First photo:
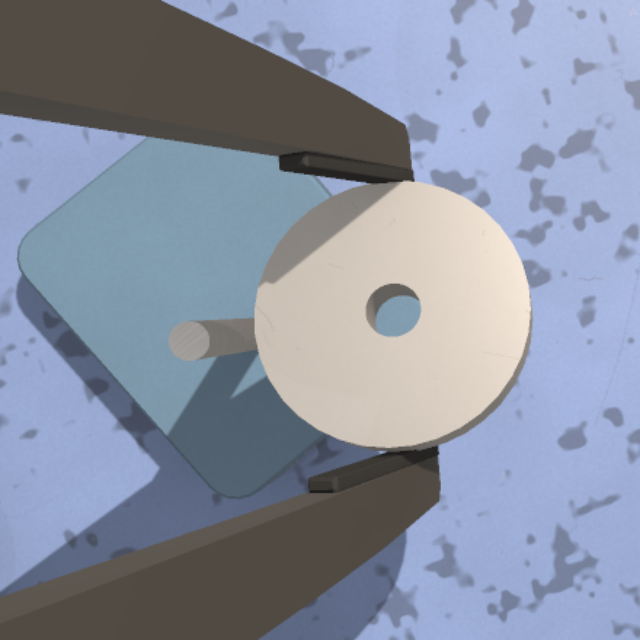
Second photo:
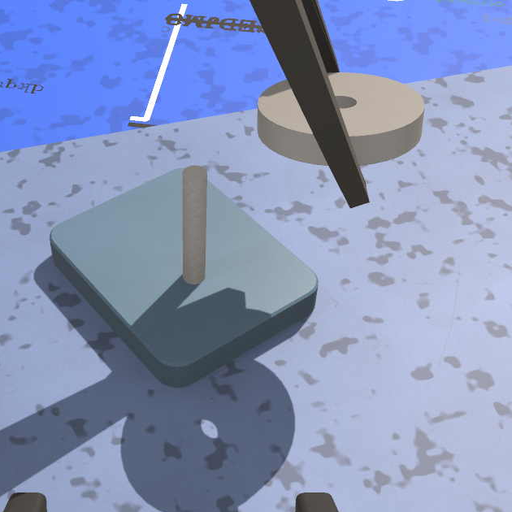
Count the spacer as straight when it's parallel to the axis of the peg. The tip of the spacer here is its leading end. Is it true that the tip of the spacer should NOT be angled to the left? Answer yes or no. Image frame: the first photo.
no

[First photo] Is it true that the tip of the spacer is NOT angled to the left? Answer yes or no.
yes

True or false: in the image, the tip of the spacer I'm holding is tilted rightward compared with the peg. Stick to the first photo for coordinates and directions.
True

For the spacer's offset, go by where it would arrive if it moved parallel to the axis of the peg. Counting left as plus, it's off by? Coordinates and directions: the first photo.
-36.4 mm

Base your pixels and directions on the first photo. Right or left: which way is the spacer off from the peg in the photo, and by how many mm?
Right, 36.4 mm

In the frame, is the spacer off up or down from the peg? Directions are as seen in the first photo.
up

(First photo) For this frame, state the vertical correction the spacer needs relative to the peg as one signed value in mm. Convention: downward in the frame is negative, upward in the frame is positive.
-3.5 mm

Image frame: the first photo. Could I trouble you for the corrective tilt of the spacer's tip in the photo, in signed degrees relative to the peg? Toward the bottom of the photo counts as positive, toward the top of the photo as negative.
-13°

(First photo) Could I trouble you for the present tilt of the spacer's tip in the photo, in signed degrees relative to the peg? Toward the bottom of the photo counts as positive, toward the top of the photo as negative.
+13°

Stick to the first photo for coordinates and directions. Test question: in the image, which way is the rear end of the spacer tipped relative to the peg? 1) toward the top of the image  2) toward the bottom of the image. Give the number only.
1
